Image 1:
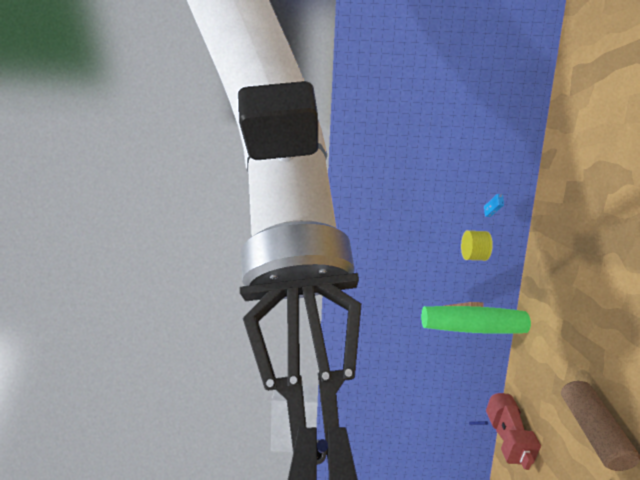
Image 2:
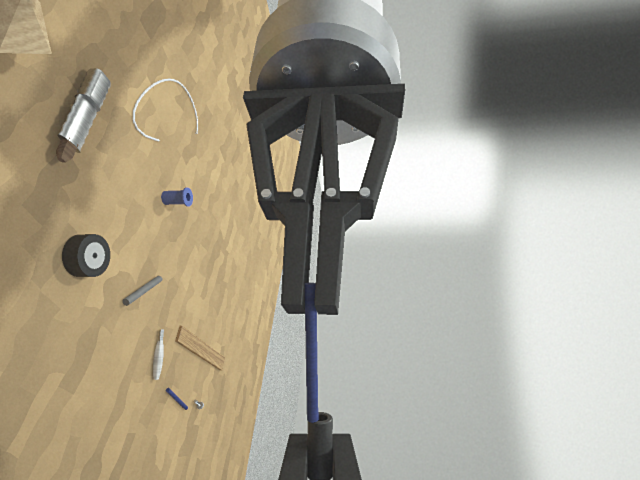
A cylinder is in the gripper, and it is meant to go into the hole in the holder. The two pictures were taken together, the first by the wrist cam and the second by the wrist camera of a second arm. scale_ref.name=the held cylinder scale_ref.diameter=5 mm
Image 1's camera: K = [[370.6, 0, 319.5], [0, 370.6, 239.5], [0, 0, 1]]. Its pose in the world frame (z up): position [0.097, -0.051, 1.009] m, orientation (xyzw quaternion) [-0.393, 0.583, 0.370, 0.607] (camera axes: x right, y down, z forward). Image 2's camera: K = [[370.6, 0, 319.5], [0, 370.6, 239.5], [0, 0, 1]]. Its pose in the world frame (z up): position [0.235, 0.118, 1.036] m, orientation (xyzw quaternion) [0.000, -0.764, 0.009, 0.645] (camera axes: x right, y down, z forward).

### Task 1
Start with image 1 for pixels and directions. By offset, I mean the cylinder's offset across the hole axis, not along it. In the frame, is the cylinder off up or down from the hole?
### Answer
up
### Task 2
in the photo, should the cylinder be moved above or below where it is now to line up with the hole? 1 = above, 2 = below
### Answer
2
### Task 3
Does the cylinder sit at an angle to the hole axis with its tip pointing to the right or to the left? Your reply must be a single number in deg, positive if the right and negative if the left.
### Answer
0
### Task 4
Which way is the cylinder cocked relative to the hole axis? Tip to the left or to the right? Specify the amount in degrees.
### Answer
0 degrees
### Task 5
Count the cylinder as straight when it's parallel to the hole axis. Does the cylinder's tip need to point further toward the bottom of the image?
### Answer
No
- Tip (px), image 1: (322, 447)
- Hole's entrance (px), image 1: (317, 453)
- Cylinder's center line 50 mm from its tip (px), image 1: (322, 445)
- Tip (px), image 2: (312, 419)
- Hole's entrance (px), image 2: (320, 417)
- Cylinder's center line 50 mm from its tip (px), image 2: (310, 305)
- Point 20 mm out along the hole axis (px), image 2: (320, 371)
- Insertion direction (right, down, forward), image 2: [0.00, 1.00, -0.01]
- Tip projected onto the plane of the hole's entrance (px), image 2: (312, 419)
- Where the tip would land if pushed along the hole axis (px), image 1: (322, 447)
